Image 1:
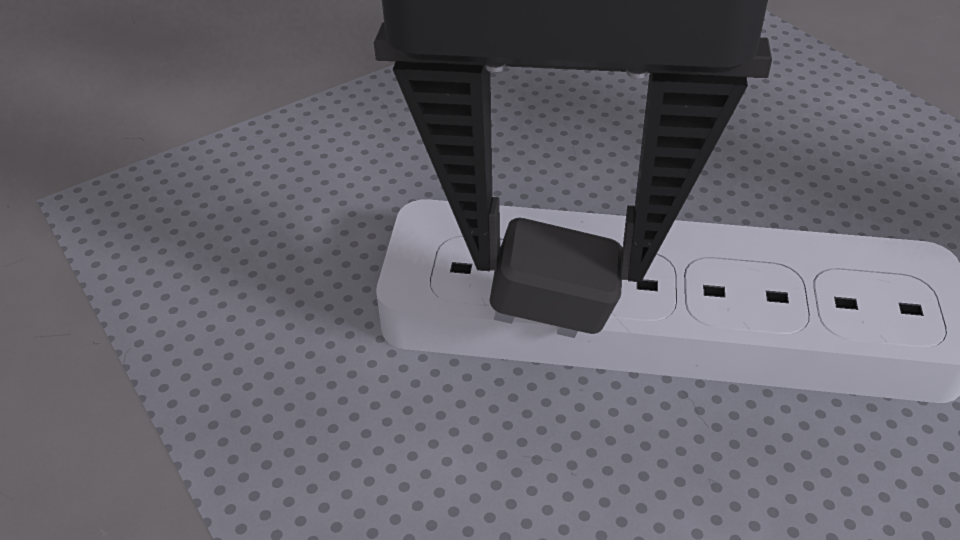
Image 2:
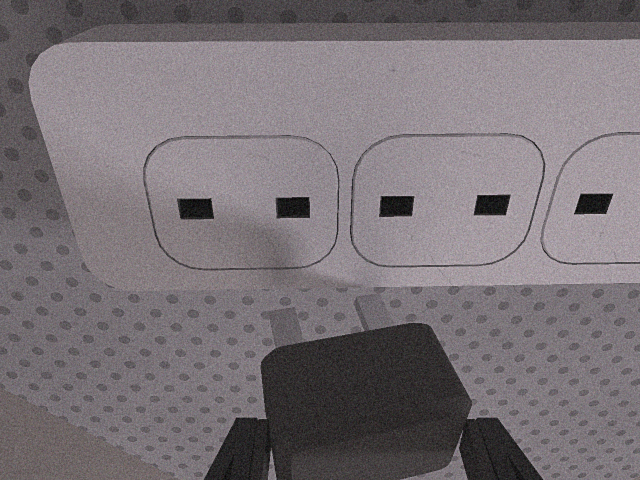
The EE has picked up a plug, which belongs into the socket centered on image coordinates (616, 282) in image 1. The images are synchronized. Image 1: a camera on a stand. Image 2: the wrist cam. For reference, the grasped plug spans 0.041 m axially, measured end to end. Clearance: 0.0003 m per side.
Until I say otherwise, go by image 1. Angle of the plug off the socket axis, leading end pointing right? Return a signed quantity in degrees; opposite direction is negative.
-12
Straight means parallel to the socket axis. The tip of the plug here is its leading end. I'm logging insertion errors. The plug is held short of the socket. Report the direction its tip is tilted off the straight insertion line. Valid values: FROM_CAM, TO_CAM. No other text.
FROM_CAM
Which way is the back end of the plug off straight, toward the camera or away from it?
Toward the camera, by 6°.
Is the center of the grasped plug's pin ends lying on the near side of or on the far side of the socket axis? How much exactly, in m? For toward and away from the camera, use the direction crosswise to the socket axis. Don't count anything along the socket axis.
Near side, 0.0270 m
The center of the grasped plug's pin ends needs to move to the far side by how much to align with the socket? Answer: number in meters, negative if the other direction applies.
+0.0270
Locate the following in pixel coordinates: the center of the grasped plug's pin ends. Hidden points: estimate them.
x=534, y=325
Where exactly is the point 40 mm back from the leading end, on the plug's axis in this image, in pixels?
x=565, y=256
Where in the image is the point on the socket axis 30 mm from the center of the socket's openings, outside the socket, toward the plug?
x=625, y=221
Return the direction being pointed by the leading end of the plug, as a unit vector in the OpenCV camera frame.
[-0.18, 0.57, 0.80]
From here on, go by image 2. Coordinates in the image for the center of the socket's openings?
x=444, y=205
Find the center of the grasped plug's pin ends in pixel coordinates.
x=325, y=305
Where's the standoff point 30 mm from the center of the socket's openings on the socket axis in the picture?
x=485, y=286
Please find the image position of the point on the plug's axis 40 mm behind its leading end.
x=376, y=457
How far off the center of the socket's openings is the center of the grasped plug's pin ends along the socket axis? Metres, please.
0.0032 m
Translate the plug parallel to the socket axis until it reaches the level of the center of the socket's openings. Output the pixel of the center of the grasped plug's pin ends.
x=324, y=297
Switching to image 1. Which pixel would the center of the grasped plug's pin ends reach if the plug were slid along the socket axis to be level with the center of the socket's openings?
x=534, y=330
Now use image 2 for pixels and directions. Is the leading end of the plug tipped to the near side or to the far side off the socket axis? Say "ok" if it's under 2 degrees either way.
Near side
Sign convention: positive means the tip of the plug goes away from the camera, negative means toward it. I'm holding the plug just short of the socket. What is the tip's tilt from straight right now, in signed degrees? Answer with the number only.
-9
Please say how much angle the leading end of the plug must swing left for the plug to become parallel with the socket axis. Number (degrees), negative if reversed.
-10
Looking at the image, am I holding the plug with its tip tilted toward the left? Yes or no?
Yes
